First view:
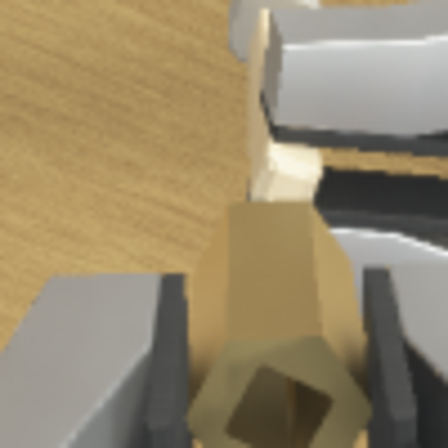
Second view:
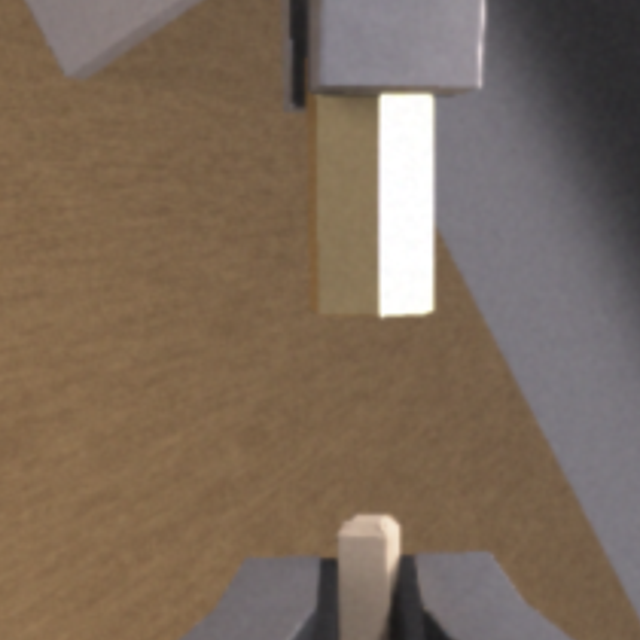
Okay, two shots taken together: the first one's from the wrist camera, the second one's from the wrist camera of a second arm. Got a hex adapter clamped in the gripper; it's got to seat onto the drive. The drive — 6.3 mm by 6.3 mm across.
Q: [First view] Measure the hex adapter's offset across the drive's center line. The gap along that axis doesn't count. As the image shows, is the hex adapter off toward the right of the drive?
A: No

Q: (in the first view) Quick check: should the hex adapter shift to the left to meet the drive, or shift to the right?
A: It should shift to the right.

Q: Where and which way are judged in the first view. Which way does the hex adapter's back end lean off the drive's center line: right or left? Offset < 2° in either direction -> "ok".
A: ok

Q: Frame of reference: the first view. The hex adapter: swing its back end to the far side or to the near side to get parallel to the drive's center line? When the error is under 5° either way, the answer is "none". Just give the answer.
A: none

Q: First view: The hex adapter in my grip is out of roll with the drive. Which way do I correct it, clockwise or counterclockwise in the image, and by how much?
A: Counterclockwise, by 7°.

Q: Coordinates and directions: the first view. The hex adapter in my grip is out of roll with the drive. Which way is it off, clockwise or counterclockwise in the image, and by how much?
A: Clockwise, by 7°.
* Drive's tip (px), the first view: [286, 189]
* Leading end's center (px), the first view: [272, 264]
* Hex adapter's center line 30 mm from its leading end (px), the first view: [278, 391]
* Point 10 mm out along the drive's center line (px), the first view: [288, 219]
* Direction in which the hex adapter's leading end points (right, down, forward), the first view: [-0.01, -0.28, 0.96]
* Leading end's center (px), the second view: [368, 312]
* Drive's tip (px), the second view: [368, 518]
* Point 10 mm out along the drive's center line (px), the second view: [368, 436]
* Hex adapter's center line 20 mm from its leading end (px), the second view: [368, 137]
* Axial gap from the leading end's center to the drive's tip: 24.5 mm
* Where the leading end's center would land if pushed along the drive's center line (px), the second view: [369, 514]
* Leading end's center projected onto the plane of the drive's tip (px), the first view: [269, 186]
